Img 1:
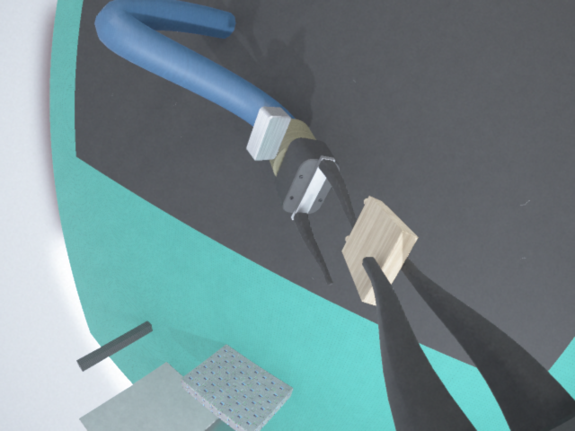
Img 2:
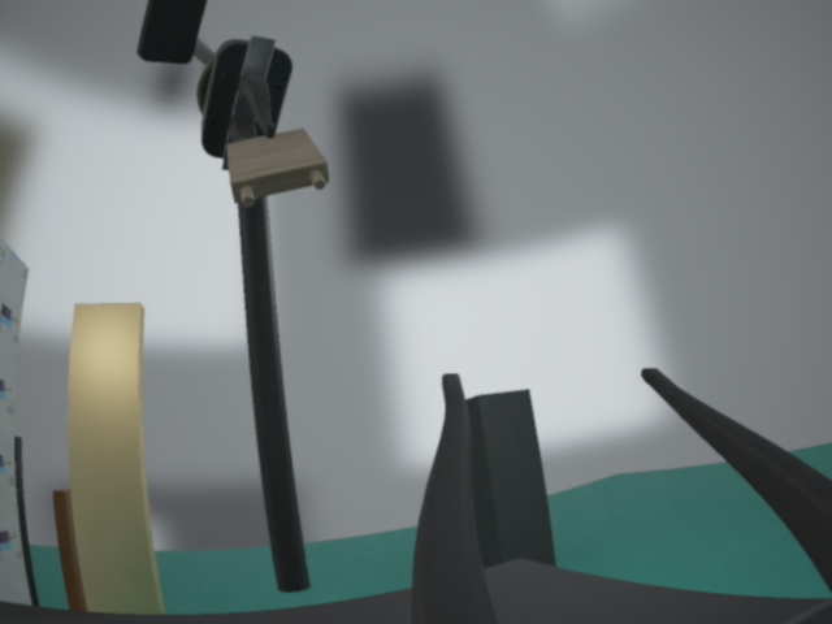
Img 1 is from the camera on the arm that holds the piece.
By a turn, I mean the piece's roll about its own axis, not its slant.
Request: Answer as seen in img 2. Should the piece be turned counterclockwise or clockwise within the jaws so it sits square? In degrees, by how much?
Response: 21.6° clockwise
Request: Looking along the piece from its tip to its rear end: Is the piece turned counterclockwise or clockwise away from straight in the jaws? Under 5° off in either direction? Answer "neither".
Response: counterclockwise
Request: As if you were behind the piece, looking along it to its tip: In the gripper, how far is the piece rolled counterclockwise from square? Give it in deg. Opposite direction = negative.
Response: -21.6
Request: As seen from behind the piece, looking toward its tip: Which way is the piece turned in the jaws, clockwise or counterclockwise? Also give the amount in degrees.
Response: 21.6° clockwise
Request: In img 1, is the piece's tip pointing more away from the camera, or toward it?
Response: away
